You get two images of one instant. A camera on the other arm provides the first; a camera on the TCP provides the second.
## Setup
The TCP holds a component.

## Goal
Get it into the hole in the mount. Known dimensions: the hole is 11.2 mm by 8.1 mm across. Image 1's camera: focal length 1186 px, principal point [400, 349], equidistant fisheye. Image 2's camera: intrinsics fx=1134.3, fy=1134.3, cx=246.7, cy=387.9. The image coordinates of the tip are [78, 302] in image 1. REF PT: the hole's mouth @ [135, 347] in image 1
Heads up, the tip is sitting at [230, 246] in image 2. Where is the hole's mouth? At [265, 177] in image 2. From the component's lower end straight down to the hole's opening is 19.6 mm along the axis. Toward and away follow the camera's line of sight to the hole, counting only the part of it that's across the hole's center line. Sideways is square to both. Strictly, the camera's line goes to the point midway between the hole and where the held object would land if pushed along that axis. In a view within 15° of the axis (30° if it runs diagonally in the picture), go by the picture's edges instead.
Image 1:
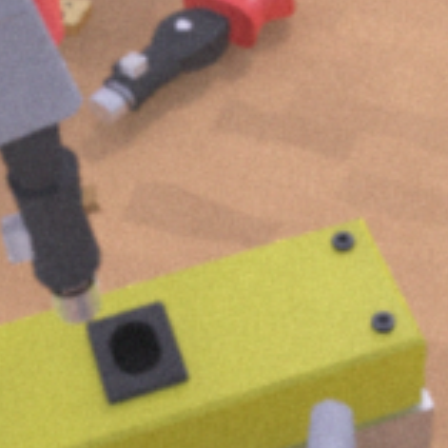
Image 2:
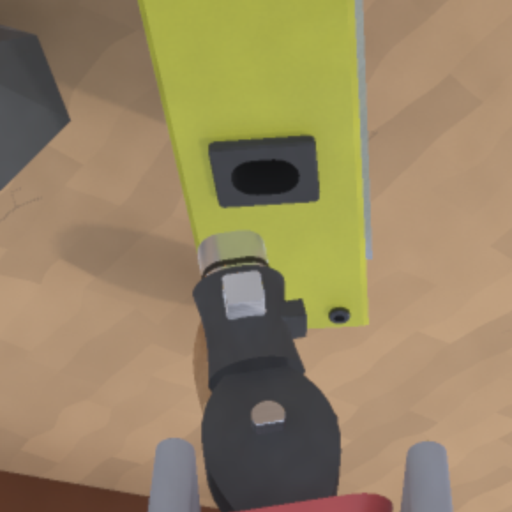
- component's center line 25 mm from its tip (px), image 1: [40, 162]
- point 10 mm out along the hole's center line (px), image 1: [124, 309]

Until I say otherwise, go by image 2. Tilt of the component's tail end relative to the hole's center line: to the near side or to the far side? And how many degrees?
0°
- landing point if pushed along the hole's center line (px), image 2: [233, 150]

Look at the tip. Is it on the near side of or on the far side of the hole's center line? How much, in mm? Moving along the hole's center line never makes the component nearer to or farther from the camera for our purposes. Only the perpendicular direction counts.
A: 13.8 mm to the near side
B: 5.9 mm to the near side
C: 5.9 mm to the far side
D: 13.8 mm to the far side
B

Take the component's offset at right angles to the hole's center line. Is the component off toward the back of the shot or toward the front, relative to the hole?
Toward the front
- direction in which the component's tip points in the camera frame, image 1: [0.04, 0.72, 0.69]
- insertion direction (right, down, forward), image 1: [-0.01, 0.60, 0.80]
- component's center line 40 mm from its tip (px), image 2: [277, 482]
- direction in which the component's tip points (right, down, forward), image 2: [-0.16, -0.82, 0.54]
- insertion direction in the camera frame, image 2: [0.02, -0.84, 0.55]
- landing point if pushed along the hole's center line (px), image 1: [103, 379]
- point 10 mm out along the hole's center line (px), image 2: [264, 224]

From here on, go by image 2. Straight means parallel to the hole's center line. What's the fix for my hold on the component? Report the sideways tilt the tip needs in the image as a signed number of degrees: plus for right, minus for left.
10°

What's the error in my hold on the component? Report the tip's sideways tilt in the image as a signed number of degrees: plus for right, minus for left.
-10°

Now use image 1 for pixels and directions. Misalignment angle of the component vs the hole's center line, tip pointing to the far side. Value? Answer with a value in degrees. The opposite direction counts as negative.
-10
